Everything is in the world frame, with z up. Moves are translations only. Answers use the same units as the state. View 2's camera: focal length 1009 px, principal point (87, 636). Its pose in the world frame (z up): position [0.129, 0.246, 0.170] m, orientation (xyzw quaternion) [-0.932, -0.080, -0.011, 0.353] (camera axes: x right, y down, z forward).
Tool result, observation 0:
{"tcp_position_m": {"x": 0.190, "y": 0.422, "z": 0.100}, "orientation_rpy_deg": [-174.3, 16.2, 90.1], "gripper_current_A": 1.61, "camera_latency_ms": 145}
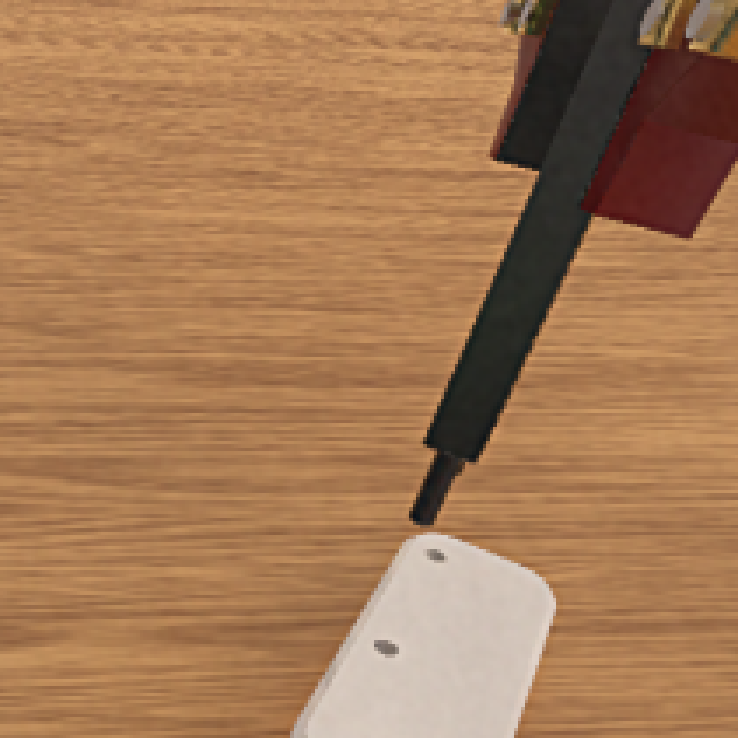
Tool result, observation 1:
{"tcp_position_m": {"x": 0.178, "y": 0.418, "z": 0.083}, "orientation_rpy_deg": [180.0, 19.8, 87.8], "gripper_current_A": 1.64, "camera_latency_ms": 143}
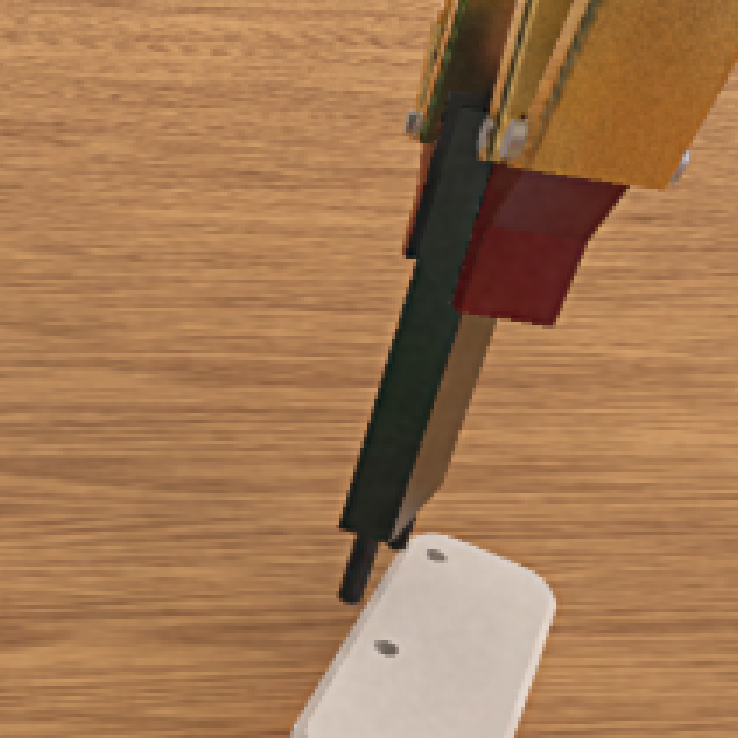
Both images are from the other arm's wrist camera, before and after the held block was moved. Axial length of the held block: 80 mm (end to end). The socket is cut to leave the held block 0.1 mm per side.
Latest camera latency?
143 ms

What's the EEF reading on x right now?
0.178

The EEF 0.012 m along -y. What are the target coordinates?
{"x": 0.178, "y": 0.406, "z": 0.083}
